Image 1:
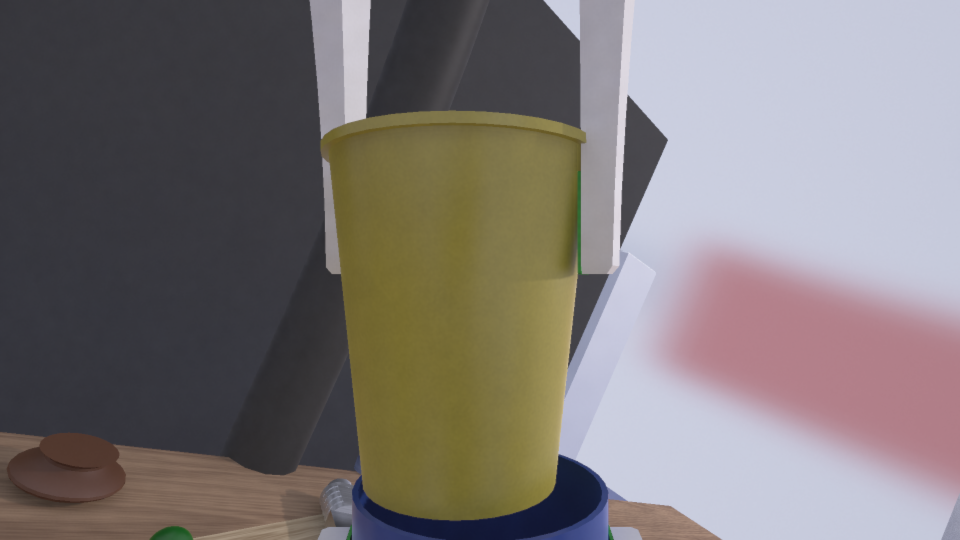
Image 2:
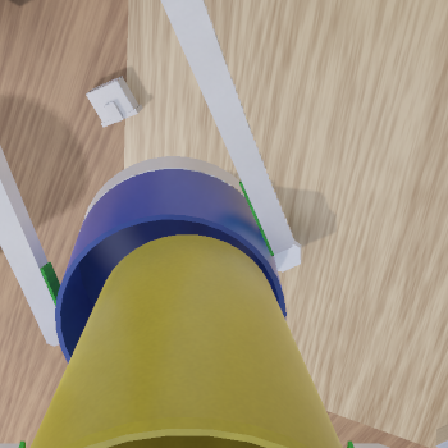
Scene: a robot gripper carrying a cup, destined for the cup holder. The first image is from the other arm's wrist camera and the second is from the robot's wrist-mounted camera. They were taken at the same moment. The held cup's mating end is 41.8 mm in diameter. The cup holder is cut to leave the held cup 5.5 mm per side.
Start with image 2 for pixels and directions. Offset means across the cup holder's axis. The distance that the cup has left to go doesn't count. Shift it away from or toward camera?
Away
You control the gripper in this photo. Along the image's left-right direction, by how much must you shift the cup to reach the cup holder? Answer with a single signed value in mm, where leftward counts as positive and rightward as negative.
+3.8 mm
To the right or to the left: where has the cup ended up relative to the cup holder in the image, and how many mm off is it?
To the right, 3.8 mm
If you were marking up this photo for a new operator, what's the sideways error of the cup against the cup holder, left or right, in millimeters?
Right, 3.8 mm
